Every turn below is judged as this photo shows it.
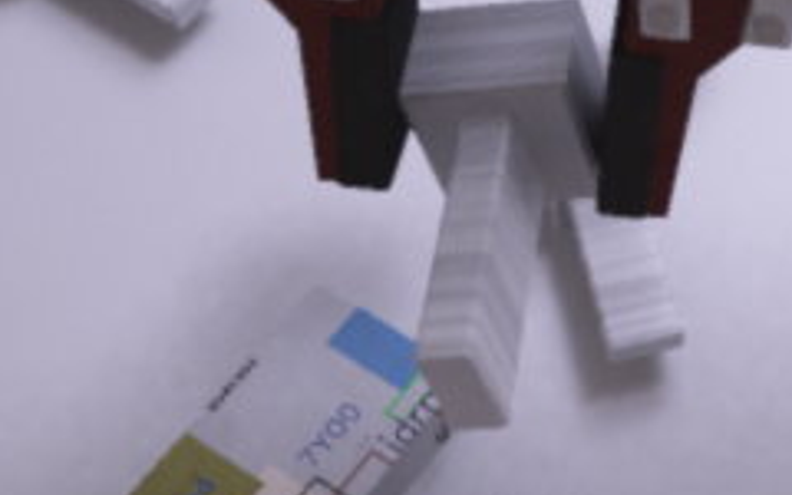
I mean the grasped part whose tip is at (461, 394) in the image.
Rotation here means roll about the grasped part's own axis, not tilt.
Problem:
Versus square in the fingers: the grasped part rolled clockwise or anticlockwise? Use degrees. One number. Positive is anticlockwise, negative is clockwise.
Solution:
16
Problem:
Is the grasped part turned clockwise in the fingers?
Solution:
no
